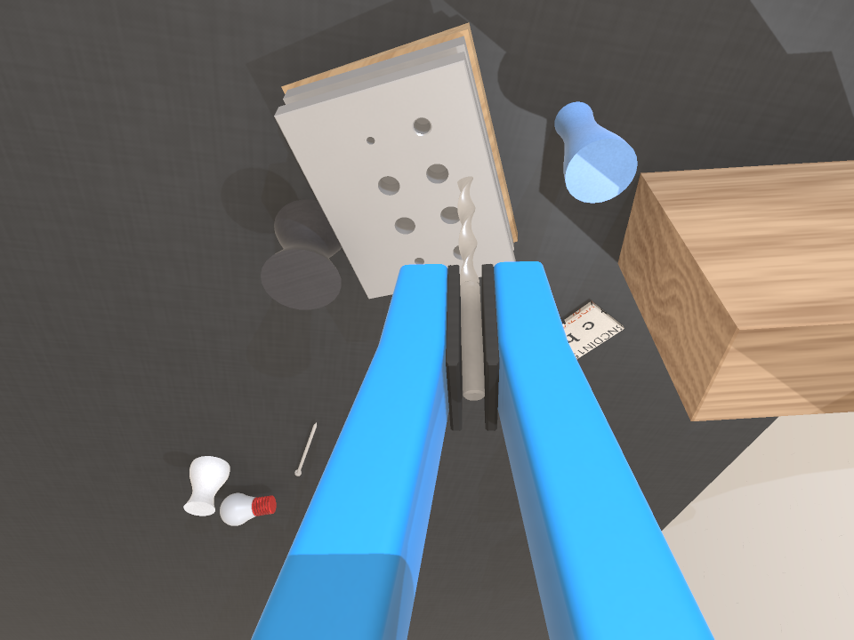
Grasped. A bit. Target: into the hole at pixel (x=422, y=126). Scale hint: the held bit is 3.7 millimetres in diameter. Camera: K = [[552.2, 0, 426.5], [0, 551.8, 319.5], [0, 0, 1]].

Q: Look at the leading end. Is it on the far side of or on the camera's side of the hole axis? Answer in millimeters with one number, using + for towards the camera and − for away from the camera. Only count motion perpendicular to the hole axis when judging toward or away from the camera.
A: 17.5

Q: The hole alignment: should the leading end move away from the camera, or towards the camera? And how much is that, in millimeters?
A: 17.5 mm away

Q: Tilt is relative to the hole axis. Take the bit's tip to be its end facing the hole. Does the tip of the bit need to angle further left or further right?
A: Further right

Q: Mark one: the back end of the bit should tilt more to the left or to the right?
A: left

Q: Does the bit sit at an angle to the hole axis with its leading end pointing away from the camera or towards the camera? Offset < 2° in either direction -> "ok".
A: towards

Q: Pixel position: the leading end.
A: (465, 180)

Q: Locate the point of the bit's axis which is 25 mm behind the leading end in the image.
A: (469, 273)

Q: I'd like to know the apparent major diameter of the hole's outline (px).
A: 17

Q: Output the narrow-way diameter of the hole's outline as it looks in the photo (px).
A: 16

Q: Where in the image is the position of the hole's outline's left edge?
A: (413, 126)

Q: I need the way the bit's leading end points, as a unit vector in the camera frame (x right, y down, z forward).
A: [0.01, -0.84, 0.54]

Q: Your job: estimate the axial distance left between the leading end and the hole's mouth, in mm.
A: 58.3

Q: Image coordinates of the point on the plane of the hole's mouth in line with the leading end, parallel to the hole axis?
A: (464, 71)
